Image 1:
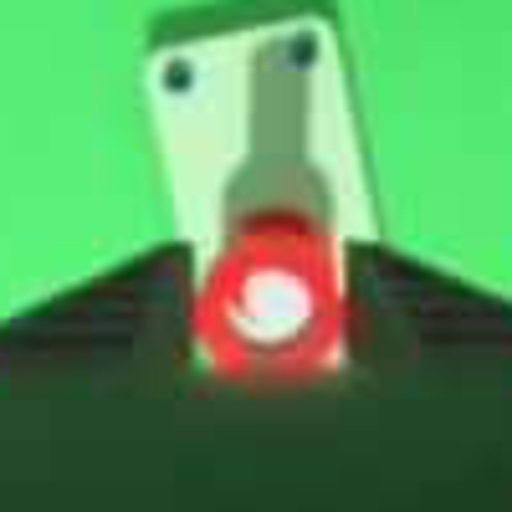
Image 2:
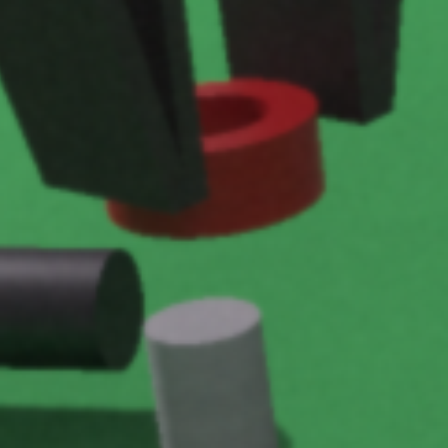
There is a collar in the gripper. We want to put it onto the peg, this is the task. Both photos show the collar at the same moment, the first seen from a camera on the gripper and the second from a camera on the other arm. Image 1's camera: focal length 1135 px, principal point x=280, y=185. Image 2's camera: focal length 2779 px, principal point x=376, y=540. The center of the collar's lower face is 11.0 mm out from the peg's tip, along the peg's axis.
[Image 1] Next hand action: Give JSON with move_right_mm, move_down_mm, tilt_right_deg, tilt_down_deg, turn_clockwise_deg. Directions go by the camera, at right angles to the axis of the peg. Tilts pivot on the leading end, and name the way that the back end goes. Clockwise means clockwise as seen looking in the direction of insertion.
{"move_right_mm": 1.8, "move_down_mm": 2.1, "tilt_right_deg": 0, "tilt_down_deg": 0, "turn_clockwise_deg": 0}
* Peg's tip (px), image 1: x=280, y=296
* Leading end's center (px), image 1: x=268, y=300
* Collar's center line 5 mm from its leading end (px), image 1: x=269, y=309
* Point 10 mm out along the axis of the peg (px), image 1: x=282, y=314
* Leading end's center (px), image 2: x=217, y=200
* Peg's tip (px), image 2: x=202, y=320
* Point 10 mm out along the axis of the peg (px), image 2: x=186, y=214
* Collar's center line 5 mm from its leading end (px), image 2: x=209, y=145
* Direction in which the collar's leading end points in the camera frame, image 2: [0.11, 0.89, 0.45]
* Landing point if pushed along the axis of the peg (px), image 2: x=233, y=317
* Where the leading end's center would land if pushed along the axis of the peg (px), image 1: x=267, y=282
